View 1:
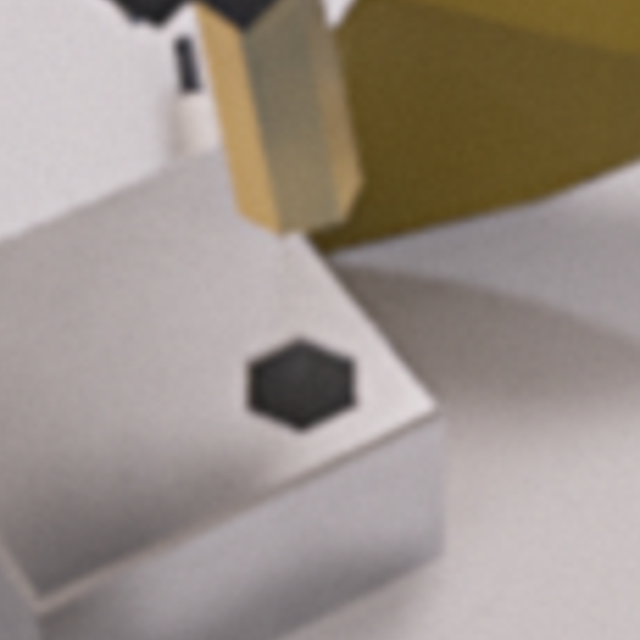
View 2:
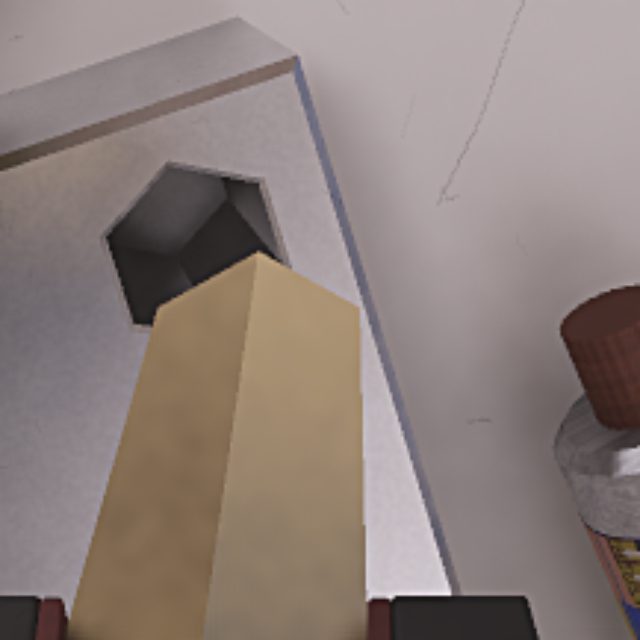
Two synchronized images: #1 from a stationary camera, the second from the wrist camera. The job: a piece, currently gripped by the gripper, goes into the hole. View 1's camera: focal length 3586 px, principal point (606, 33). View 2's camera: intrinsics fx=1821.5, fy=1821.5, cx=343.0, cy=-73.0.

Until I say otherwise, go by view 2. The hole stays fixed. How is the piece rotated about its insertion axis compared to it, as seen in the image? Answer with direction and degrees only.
clockwise 16 degrees
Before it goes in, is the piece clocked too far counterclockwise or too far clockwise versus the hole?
clockwise
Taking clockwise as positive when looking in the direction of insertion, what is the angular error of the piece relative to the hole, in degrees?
16°
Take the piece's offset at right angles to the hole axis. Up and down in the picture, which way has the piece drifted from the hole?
Up
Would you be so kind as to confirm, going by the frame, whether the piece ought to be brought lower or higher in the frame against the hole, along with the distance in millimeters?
Lower, 1 mm
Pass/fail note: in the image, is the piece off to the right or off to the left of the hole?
Off to the left
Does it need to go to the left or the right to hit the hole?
right
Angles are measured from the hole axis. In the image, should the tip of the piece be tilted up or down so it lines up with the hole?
down
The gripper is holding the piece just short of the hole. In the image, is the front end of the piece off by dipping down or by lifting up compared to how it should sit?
up
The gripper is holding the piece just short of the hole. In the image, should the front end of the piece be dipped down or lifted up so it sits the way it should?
down
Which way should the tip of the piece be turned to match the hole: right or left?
Left
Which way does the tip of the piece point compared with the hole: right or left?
Right
